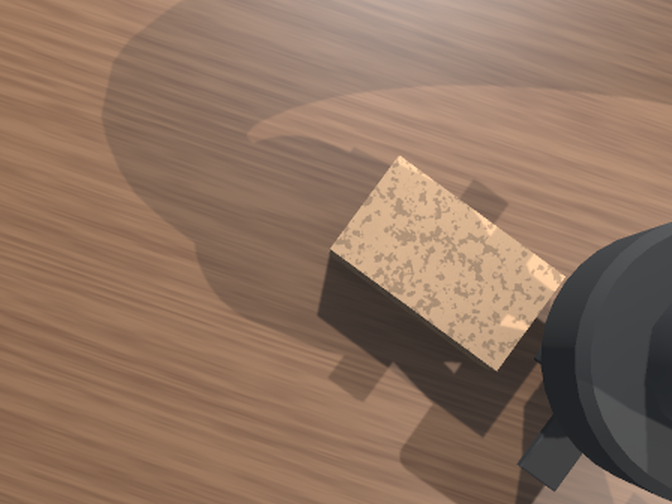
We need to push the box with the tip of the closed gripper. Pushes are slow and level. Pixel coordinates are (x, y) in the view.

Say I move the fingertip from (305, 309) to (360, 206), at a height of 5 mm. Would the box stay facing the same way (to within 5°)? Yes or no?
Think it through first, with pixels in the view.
In the view, it goes mostly up.
The center of mass is at (443, 265).
The push's line passes left of the center of mass.
Pushing up, left of the center of mass, turns it clockwise.
Answer: No
